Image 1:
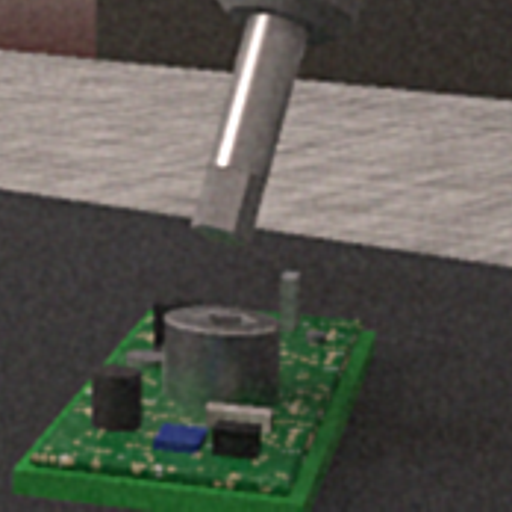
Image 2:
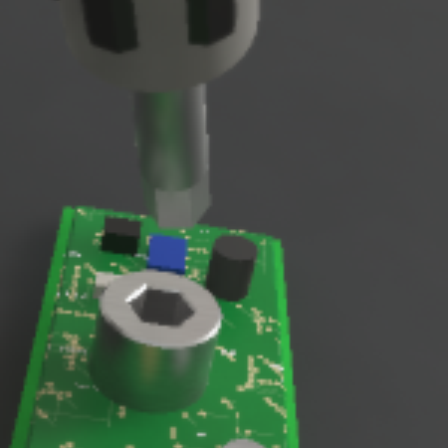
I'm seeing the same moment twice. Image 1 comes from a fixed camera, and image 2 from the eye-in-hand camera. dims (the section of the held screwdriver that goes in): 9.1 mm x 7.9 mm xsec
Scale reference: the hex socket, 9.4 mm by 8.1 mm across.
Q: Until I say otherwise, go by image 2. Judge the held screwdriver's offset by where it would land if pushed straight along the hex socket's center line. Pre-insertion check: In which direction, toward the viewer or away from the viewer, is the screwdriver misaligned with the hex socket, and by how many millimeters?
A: Away from the viewer, 5 mm
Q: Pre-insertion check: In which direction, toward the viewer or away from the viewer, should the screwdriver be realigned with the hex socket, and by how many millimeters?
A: Toward the viewer, 5 mm
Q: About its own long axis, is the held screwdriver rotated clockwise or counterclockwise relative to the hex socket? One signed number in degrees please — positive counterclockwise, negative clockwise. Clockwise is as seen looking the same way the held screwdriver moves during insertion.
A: 0
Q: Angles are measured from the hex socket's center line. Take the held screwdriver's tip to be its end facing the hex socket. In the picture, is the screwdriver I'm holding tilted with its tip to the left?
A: No
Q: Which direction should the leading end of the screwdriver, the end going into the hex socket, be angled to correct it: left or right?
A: left
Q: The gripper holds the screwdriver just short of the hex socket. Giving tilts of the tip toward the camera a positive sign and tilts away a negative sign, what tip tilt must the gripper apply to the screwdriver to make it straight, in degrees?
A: +25°
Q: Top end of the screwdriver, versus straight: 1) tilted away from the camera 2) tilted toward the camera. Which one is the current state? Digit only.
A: 2
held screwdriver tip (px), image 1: (219, 237)
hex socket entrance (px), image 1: (222, 318)
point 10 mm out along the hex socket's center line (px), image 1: (222, 253)
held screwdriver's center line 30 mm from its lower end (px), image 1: (270, 53)
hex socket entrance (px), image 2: (161, 305)
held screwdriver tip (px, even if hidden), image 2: (177, 206)
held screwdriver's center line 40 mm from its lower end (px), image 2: (159, 4)
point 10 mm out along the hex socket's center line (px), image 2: (173, 246)
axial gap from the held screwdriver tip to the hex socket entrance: 0.013 m
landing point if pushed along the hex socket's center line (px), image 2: (161, 284)
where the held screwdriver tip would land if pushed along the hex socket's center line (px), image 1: (218, 325)
